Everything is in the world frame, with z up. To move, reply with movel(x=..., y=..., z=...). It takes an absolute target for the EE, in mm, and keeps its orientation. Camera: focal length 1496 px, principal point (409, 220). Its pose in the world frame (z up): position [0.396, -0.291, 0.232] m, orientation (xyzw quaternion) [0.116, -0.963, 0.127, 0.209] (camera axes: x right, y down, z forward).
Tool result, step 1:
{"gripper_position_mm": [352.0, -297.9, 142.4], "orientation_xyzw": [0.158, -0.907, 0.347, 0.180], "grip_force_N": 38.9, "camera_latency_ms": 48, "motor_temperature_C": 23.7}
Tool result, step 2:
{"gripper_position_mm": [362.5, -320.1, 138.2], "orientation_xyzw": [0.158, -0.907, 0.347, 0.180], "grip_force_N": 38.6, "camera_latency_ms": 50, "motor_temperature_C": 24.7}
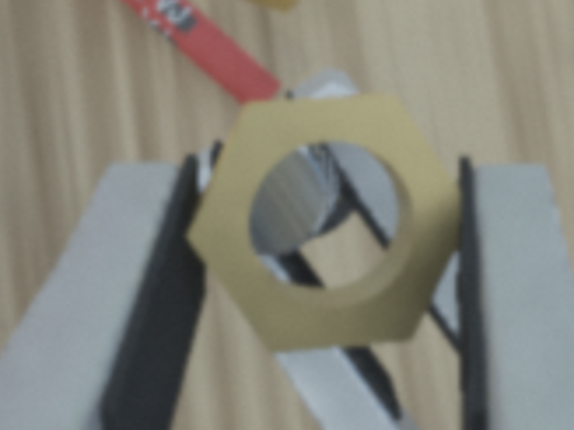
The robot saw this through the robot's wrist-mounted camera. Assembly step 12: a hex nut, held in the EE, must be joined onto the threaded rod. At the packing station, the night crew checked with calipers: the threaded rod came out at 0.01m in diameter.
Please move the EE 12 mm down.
movel(x=362.5, y=-320.1, z=126.2)
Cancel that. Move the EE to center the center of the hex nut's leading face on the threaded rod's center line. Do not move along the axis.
movel(x=367.3, y=-319.0, z=135.8)
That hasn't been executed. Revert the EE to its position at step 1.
movel(x=352.0, y=-297.9, z=142.4)
